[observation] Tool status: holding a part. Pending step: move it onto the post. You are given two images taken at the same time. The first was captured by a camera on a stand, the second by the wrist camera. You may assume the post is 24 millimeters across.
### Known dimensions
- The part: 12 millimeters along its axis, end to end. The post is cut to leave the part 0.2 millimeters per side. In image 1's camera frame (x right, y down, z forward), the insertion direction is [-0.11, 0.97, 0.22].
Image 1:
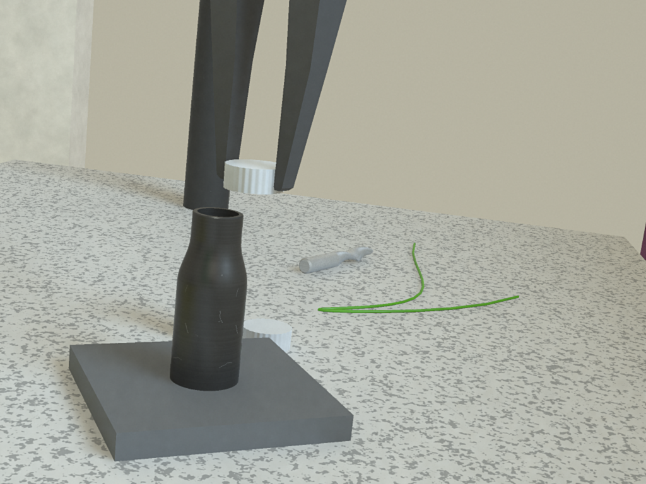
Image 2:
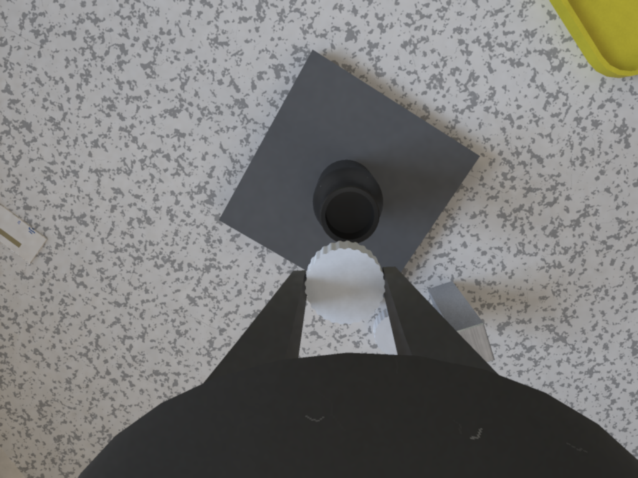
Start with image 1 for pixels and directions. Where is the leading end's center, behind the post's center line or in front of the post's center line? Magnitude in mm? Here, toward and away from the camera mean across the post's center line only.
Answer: behind, 16 mm
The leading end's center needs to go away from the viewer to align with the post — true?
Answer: no
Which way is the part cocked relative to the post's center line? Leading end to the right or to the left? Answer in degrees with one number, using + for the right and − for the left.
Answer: 1.4
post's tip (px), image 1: (218, 212)
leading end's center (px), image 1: (253, 188)
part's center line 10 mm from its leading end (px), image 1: (255, 168)
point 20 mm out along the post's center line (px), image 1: (221, 170)
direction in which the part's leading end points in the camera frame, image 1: [-0.08, 0.97, 0.22]
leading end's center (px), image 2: (344, 277)
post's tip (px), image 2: (349, 215)
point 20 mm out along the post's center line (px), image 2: (351, 226)
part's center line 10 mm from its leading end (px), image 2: (344, 285)
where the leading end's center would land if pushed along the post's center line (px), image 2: (343, 269)
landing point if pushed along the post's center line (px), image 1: (252, 208)
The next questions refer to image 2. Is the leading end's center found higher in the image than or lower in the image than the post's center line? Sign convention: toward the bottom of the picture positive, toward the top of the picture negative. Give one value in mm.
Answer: 22
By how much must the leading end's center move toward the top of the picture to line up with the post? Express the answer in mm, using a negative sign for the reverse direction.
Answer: 22
